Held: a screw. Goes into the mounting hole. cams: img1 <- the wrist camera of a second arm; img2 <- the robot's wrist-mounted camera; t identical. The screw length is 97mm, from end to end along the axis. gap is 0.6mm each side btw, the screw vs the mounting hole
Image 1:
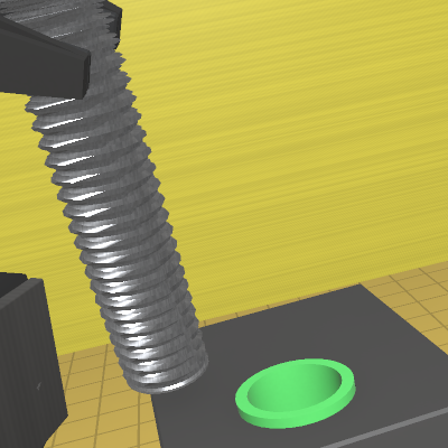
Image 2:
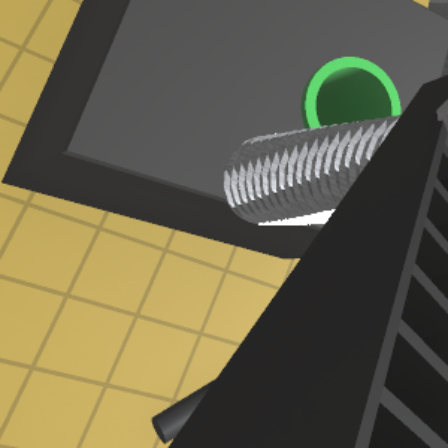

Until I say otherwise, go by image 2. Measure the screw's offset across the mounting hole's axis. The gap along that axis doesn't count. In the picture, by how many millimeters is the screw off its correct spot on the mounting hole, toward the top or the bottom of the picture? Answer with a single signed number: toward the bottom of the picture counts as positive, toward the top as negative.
+11 mm

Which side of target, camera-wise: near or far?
Near.

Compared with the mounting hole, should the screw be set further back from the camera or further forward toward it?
Further back

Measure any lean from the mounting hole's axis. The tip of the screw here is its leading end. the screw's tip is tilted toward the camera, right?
yes

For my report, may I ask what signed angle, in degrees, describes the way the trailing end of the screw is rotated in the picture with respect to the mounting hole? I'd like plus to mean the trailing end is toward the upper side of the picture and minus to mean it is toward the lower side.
-4°

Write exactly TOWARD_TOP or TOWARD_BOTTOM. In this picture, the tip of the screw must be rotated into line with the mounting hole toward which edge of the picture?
TOWARD_BOTTOM
